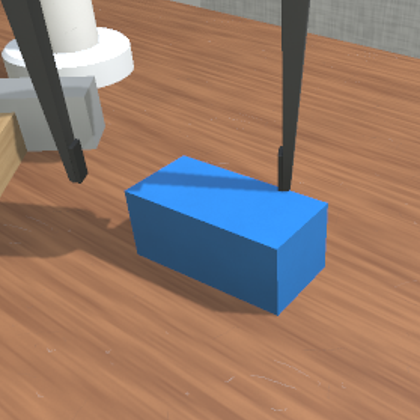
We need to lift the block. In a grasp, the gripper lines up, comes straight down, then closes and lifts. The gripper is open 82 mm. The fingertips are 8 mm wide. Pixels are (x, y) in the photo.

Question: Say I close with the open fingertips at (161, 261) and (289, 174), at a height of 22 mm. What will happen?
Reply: It's held firmly, and lifts cleanly.
